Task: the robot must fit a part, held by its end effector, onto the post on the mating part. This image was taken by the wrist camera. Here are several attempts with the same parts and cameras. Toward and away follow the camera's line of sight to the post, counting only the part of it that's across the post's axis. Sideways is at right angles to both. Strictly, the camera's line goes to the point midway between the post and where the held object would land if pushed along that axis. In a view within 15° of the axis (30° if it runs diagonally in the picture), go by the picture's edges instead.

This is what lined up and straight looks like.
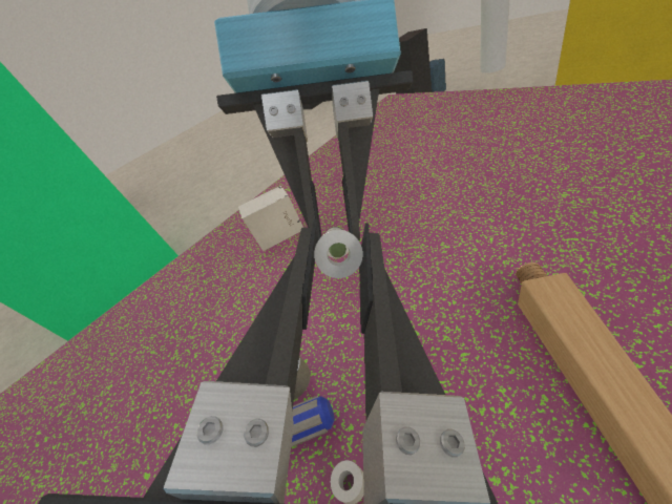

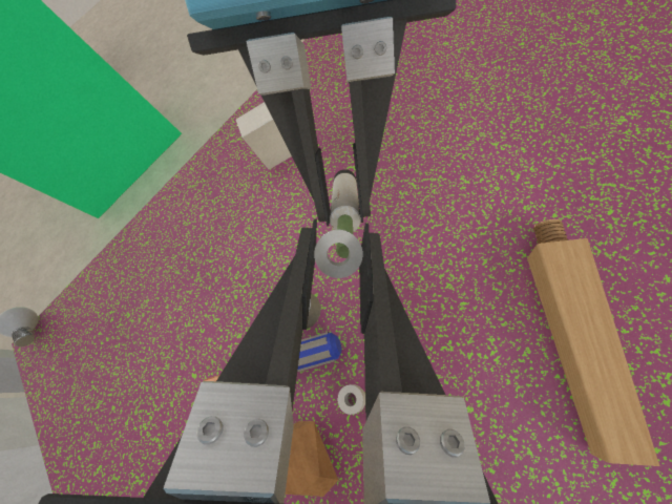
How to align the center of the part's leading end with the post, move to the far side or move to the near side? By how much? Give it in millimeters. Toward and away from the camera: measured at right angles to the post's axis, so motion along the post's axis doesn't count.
far side, 2.1 mm
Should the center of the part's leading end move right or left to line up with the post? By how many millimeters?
right, 2.7 mm
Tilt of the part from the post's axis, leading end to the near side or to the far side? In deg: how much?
far side, 24°
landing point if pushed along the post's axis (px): [338, 246]
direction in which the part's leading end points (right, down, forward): [-0.03, -0.09, 1.00]

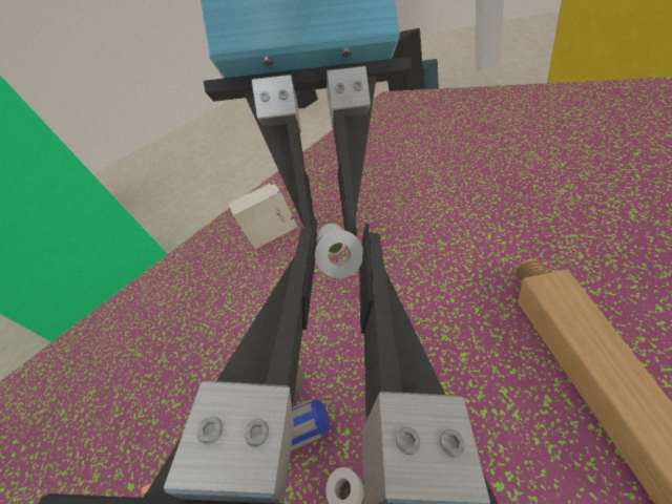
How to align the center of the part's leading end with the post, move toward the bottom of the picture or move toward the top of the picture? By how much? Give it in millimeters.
up, 2.8 mm
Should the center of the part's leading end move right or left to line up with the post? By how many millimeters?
left, 1.3 mm
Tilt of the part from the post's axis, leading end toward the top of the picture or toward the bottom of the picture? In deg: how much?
0°
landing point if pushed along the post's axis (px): [337, 251]
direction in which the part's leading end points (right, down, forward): [-0.09, -0.09, 0.99]

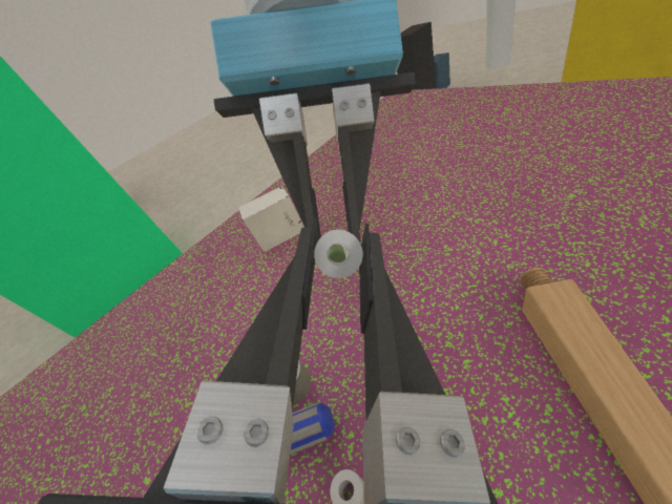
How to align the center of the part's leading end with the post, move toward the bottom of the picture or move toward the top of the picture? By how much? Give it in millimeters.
down, 3.7 mm
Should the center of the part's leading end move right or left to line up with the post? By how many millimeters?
left, 0.3 mm
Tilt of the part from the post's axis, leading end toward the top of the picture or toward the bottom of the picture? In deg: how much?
down, 1°
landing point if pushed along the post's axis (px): [337, 249]
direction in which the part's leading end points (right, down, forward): [-0.03, -0.09, 1.00]

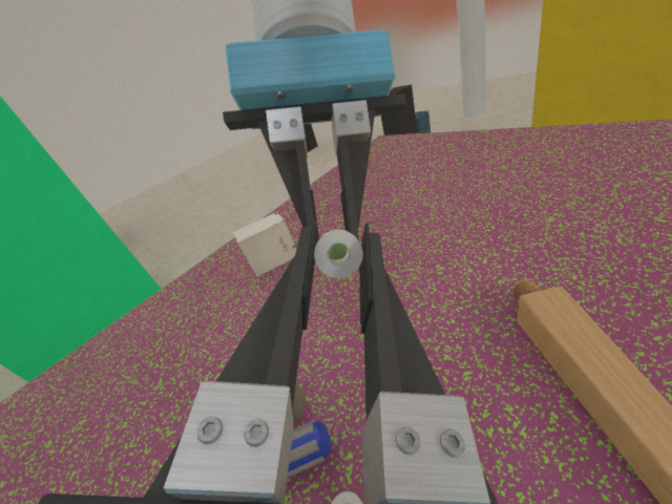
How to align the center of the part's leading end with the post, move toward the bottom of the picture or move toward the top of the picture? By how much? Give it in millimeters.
up, 1.0 mm
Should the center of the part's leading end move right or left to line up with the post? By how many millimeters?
right, 0.7 mm
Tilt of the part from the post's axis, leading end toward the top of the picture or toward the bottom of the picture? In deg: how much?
up, 8°
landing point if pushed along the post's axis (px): [336, 252]
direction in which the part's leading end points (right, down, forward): [-0.03, -0.09, 1.00]

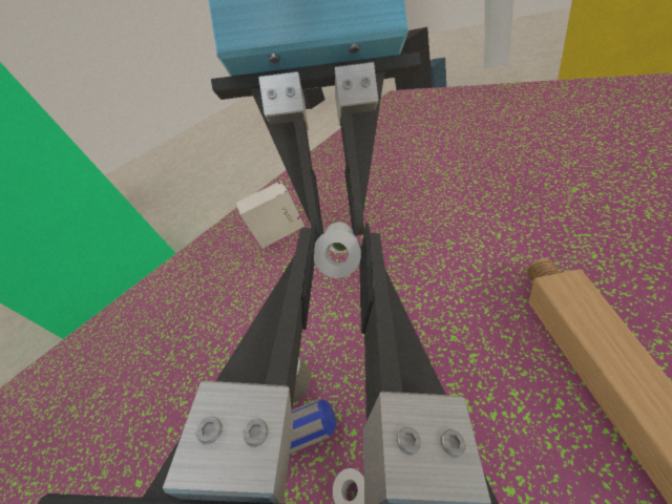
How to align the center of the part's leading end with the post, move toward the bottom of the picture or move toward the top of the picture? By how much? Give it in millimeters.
up, 3.7 mm
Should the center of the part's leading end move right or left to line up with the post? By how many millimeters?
right, 0.5 mm
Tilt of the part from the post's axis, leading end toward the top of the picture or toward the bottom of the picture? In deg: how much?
down, 1°
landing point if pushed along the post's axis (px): [339, 251]
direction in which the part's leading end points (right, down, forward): [0.11, -0.06, 0.99]

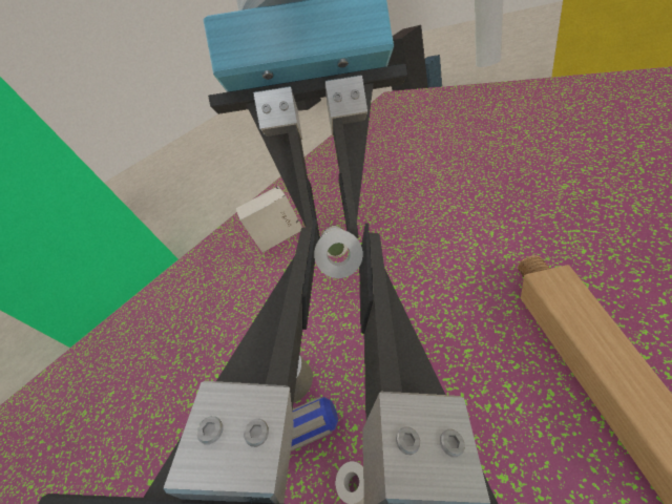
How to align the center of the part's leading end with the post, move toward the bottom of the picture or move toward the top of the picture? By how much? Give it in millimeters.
up, 1.0 mm
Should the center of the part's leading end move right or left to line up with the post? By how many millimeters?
left, 1.0 mm
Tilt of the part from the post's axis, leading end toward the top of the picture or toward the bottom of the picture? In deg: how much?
0°
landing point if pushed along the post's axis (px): [337, 249]
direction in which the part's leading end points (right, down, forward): [-0.03, -0.09, 1.00]

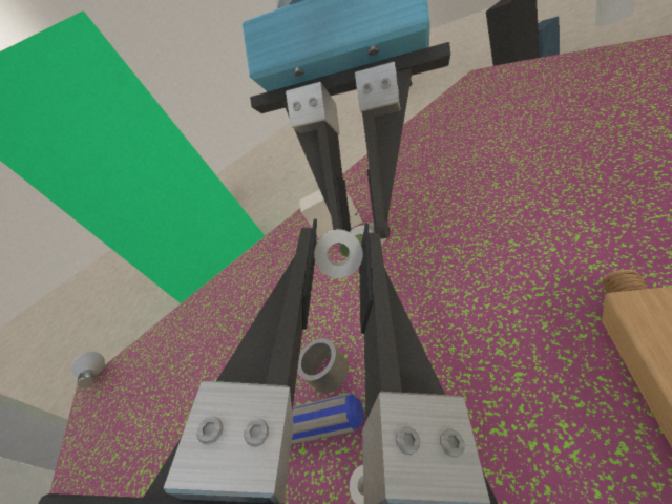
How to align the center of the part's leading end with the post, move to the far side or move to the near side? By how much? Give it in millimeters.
near side, 2.4 mm
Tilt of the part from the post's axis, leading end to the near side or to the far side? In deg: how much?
far side, 15°
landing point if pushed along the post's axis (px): [341, 250]
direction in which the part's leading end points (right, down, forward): [-0.03, -0.09, 1.00]
